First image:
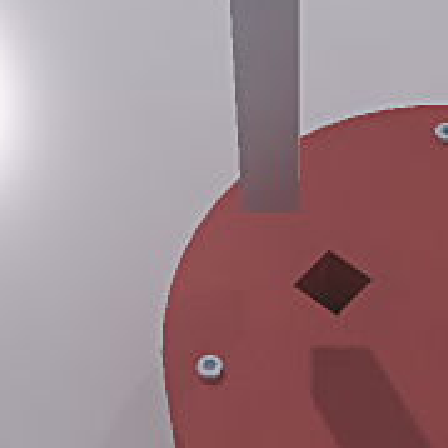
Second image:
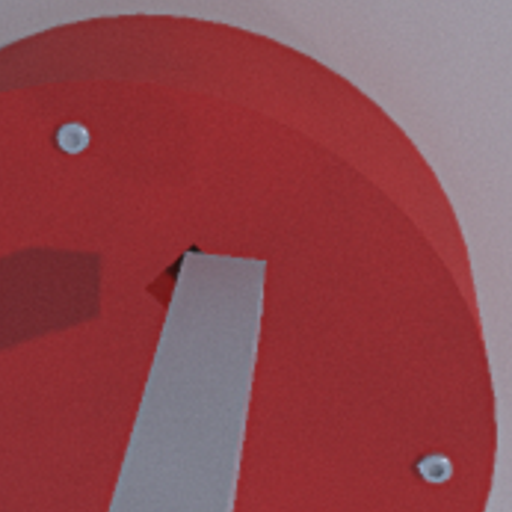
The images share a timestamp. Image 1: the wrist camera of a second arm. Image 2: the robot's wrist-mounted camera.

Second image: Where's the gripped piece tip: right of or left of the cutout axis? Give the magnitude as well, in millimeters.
3.4 mm right
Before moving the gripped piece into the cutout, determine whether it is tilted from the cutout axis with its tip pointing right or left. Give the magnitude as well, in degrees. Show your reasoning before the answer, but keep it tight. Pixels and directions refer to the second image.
Tip at [222, 291]
30 mm back along its center line: [192, 432]
If it were straight, that would be at [192, 432]
The difference has a component of 0.0 px left
At about 10.47 px/mm, that's 0.0 / 10.47 = 0.0 mm
Its rear end leans asin(0.0 / 30) = 0° that way
Answer: 0°
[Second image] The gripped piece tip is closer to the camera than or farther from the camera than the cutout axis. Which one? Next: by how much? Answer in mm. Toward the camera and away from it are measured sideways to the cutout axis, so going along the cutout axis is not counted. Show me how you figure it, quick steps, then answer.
The second image: tip at [222, 291], cutout at [195, 290]
The first image: tip at [271, 190], cutout at [332, 282]
Let g be the gap along the axis, d the offset away from the second image's camera, and s the offset to the right in the second image
s ≈ 3.4 mm
In the second image it looks -0.7 mm out along the axis: 0.47 g + 0.88 d - 0.02 s = -0.7
In the first image it looks 14.9 mm out along the axis: 0.56 g - 0.09 d + 0.82 s = 14.9
Solving: g = 19.8 mm, d = -11.3 mm
Answer: 11.3 mm closer
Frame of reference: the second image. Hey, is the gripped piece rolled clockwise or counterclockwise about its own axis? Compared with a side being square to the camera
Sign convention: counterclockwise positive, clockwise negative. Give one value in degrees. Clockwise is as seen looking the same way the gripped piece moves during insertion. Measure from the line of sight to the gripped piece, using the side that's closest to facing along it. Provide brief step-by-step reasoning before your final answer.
Across its tip, its midline runs from [183, 287] to [262, 296]
Square to the camera, that would run from [184, 282] to [262, 301]
So it's rolled about 7° counterclockwise
Answer: 7
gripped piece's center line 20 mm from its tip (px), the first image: [269, 110]
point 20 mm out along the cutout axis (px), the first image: [335, 213]
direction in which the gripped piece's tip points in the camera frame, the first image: [-0.03, 0.63, 0.78]
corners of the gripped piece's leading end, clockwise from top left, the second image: [185, 251], [265, 260], [259, 331], [181, 321]
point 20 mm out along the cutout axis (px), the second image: [176, 364]
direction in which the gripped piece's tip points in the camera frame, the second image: [0.22, -0.33, 0.92]
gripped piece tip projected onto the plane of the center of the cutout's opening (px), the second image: [237, 224]
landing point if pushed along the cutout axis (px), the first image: [273, 258]
